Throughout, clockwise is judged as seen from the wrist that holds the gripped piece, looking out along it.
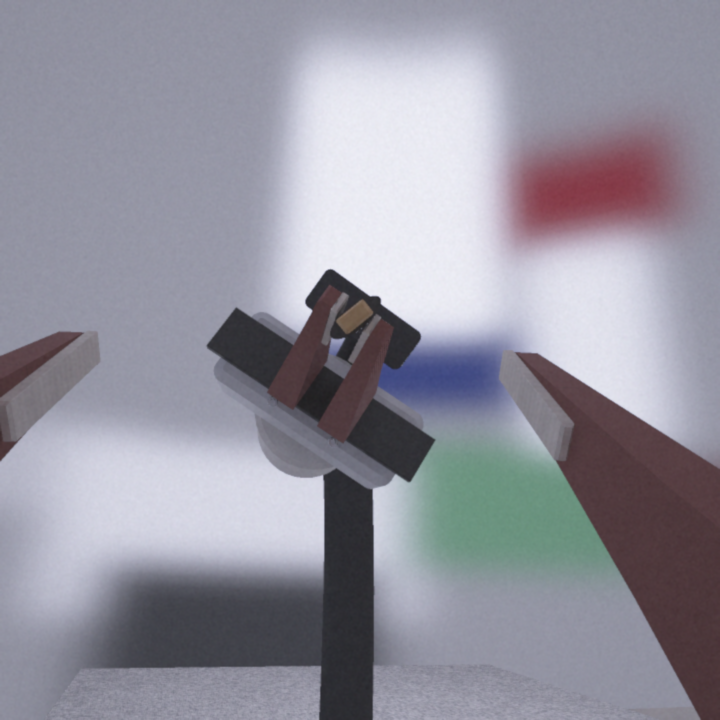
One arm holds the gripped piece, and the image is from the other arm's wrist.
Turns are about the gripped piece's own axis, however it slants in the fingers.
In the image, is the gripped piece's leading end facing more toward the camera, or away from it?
Toward
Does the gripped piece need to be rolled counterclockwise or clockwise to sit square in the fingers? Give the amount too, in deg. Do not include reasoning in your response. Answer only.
Clockwise, 18 degrees
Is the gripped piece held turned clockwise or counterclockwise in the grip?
Counterclockwise
